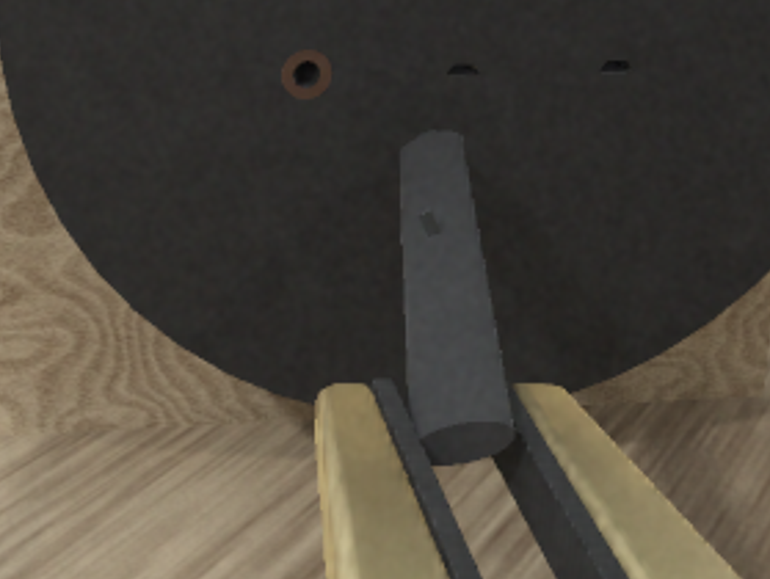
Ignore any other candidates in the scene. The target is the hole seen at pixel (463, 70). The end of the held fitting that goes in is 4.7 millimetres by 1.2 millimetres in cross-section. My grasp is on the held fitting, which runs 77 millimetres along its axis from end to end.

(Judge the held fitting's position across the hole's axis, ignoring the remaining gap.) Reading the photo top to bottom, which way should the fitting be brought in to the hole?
Toward the top
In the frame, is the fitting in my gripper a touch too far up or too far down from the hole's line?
down
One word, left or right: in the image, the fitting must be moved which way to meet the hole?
right
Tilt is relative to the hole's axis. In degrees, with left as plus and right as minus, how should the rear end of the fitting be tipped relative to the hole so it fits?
-21°
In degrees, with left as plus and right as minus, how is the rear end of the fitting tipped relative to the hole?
+21°
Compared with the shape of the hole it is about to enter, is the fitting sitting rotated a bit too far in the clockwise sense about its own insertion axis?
No
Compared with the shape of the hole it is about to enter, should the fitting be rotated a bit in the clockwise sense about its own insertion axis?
Yes
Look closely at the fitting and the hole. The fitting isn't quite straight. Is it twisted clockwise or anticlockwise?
anticlockwise
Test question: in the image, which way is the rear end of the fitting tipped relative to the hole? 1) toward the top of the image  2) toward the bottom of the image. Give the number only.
2
